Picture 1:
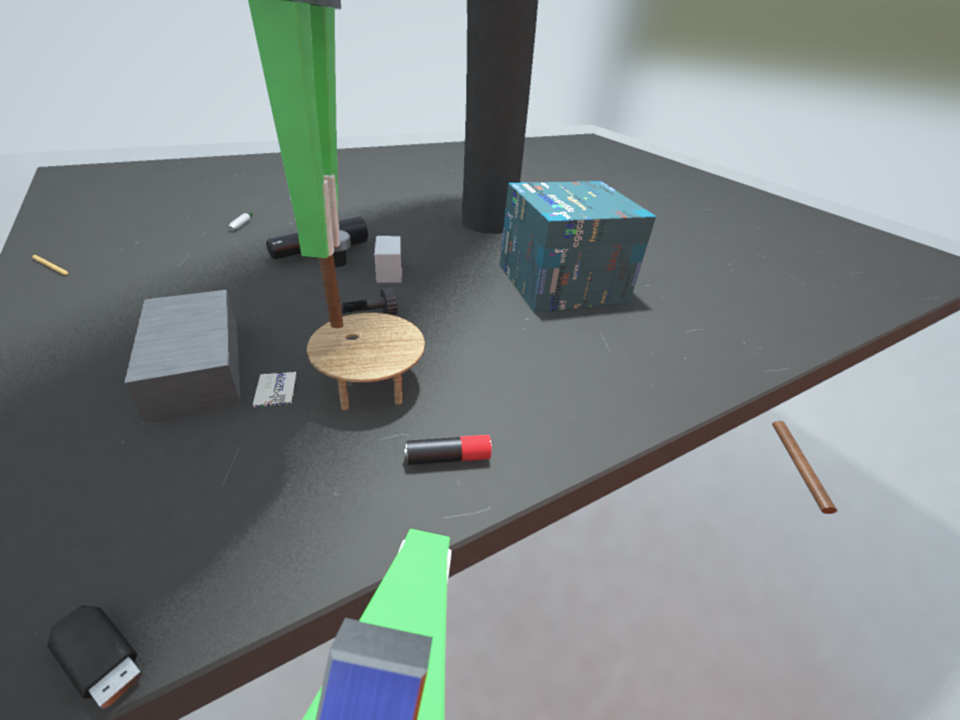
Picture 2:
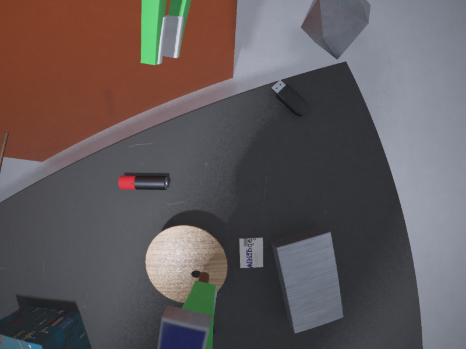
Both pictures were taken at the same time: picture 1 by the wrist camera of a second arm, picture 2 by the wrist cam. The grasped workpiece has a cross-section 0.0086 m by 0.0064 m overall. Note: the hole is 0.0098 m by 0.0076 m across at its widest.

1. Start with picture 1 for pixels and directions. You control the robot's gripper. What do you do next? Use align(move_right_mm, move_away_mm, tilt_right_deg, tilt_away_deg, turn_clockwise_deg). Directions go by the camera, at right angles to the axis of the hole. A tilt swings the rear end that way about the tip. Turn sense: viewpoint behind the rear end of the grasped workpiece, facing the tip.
align(8.9, 2.2, 2, 2, -15)
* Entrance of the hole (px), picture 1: [352, 336]
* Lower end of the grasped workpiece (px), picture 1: [337, 325]
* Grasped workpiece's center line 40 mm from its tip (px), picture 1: [328, 272]
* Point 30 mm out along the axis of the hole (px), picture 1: [348, 298]
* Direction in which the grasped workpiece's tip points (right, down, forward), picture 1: [-0.05, 0.77, 0.63]
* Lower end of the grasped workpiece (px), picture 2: [204, 275]
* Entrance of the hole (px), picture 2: [196, 274]
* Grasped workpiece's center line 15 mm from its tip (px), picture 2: [203, 280]
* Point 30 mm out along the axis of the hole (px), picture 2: [192, 286]
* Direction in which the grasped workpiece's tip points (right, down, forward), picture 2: [-0.04, 0.07, 1.00]
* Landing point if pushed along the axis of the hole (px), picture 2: [205, 271]
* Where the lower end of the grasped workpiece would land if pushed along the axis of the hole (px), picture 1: [339, 340]
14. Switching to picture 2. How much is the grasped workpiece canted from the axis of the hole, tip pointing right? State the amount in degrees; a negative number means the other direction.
-1
